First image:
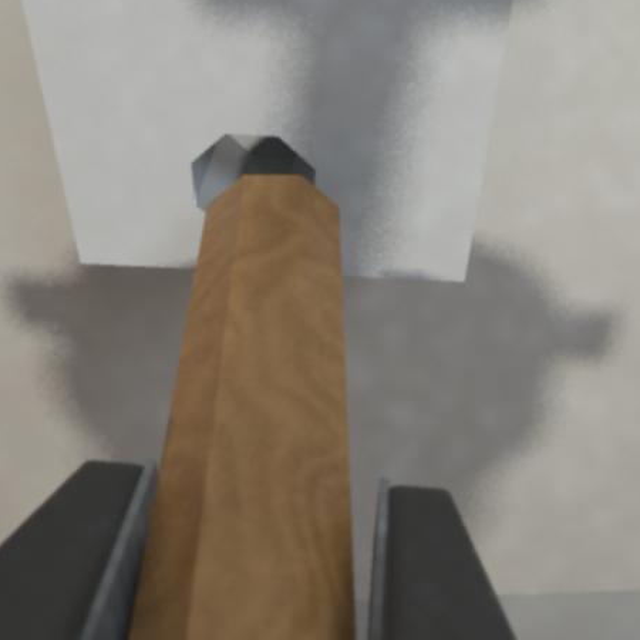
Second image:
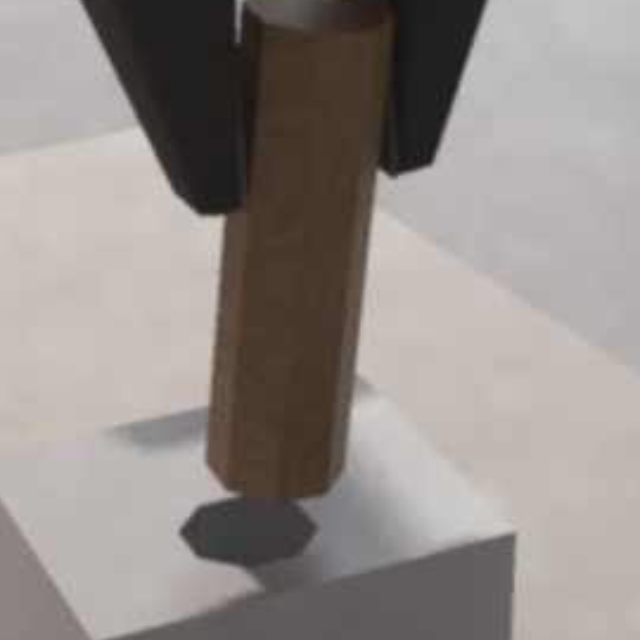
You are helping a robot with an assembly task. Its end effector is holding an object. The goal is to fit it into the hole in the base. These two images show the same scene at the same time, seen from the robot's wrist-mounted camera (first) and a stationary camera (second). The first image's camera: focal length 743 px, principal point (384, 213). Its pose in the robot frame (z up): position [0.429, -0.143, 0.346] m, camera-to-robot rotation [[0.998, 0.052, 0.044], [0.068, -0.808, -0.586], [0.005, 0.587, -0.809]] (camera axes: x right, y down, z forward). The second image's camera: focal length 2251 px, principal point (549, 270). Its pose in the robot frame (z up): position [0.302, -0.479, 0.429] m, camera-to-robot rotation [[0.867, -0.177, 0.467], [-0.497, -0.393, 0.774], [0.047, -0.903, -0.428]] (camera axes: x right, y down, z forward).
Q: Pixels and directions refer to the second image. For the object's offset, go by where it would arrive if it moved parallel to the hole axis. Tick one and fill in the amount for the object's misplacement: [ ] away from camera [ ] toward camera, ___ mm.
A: Away from camera, 1.6 mm

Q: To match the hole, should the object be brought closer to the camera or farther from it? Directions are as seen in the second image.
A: Closer

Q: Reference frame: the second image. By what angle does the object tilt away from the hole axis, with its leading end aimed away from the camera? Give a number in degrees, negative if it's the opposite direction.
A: 1

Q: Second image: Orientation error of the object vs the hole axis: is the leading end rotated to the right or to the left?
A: left
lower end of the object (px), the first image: (274, 226)
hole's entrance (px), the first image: (254, 187)
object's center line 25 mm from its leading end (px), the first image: (265, 357)
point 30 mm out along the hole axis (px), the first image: (222, 319)
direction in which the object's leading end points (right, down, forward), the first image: [-0.07, -0.63, 0.77]
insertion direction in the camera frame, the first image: [-0.01, -0.59, 0.81]
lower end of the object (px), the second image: (274, 466)
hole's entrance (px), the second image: (248, 530)
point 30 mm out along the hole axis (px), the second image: (246, 352)
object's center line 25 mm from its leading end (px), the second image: (288, 318)
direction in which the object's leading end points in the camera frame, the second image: [-0.13, 0.89, 0.44]
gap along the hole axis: 10.0 mm
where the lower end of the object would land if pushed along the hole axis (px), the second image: (275, 523)
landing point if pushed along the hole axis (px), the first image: (281, 189)
